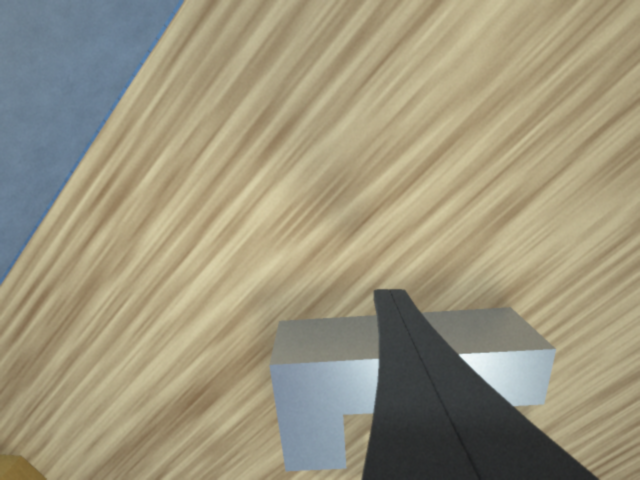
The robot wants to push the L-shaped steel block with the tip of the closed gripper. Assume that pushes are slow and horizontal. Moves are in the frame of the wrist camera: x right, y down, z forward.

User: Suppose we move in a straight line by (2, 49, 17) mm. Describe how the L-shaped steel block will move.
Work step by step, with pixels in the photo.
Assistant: The push goes from (388, 292) to (384, 397).
In the photo, it goes mostly down.
The center of mass is at (380, 372). Projected to the push's height, it's at (384, 391).
The push's line passes through the center of mass.
Pushing down, through the center of mass, slides it with almost no turn.
Answer: It slides along with almost no turn.
